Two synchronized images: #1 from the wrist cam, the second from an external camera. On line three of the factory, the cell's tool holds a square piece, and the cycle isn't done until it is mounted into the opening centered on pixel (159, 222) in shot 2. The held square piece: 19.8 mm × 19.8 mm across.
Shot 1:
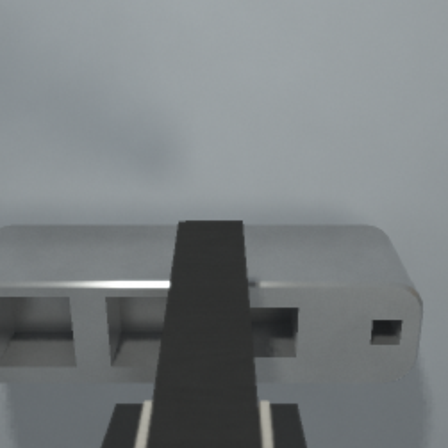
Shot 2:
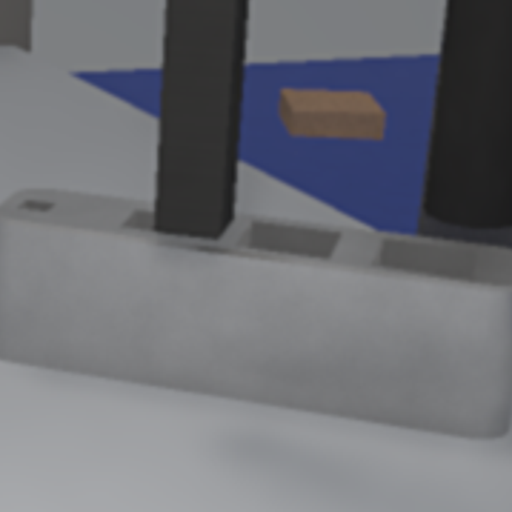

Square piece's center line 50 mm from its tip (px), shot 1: (208, 340)
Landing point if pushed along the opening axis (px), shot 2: (190, 266)
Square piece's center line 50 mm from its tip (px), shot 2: (204, 60)
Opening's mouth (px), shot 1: (268, 332)
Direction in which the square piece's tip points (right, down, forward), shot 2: [-0.01, 0.94, 0.33]
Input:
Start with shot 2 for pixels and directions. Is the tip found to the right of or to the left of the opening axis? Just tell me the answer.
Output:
Right
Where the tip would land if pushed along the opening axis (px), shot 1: (212, 231)
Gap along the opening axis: 11.9 mm
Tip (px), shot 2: (194, 228)
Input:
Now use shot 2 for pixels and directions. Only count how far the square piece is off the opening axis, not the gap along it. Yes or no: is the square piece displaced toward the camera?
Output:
Yes
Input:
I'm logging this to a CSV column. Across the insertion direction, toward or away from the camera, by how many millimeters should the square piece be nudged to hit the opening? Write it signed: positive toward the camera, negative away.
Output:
-42.9
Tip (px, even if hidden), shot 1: (211, 247)
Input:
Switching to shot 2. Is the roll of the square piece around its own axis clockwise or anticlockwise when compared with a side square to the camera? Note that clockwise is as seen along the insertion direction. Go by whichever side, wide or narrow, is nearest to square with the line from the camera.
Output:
Clockwise
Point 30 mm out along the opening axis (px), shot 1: (273, 388)
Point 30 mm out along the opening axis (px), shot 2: (166, 131)
